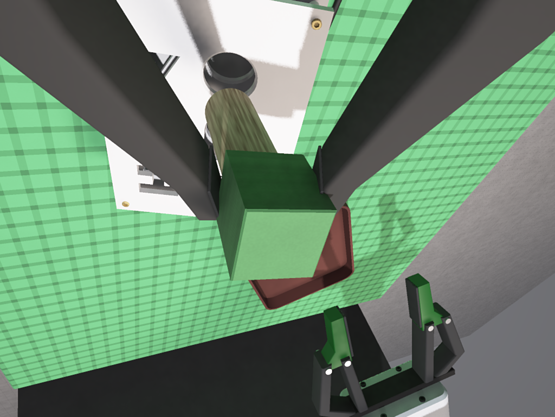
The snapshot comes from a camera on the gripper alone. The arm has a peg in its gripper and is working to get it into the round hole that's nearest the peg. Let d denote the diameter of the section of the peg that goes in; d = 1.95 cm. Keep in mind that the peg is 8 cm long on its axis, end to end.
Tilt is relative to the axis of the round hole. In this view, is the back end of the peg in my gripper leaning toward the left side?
No
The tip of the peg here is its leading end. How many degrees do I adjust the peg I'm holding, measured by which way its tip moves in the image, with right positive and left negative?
12°
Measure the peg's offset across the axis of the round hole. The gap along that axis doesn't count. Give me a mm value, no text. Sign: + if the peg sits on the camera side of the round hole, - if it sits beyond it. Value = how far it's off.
-1.4
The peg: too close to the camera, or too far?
Too far
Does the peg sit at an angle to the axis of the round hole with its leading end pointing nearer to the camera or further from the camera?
further
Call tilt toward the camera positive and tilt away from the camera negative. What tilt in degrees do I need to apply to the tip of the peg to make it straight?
+13°
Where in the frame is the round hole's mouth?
(229, 78)
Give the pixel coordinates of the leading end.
(229, 111)
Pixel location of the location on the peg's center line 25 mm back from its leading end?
(241, 141)
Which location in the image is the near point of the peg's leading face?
(230, 88)
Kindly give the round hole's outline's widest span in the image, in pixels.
53 px
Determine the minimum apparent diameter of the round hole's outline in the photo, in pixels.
46 px
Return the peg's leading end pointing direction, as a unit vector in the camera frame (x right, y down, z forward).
[-0.26, -0.60, 0.76]
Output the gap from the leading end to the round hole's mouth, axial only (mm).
21.7 mm
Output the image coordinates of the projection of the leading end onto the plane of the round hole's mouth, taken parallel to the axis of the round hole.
(232, 81)
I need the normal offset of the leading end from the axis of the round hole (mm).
2.0 mm
